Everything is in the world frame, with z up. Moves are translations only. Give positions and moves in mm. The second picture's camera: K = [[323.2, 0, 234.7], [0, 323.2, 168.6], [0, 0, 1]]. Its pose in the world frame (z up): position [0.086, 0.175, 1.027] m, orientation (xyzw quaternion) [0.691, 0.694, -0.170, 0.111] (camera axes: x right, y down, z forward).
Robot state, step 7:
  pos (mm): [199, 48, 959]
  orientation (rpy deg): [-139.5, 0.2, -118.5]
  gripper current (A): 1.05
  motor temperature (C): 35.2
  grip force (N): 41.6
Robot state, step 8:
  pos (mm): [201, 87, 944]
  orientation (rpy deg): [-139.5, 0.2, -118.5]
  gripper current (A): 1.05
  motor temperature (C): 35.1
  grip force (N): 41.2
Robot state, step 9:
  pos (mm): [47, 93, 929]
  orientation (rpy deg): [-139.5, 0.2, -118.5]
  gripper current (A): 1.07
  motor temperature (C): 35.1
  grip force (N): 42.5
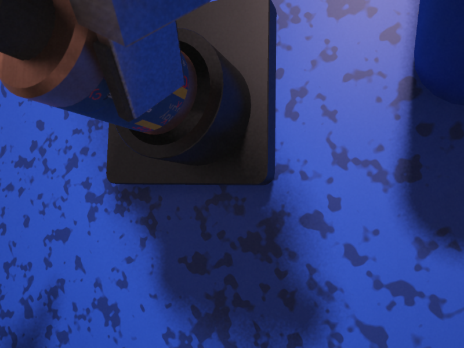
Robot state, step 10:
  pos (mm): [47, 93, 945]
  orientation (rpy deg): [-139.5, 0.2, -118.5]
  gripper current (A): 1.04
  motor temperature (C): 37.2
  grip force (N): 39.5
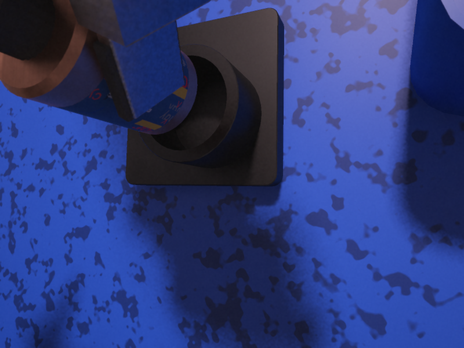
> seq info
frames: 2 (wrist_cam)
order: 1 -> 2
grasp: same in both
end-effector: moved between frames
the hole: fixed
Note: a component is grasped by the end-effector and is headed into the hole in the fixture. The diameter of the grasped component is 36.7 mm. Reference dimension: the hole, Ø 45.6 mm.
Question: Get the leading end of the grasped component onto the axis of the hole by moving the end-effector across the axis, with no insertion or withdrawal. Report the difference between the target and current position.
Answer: [-1, -1, 0]
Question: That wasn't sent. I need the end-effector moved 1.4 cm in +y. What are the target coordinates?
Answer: [47, 107, 945]
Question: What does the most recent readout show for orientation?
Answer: [-139.5, 0.2, -118.5]
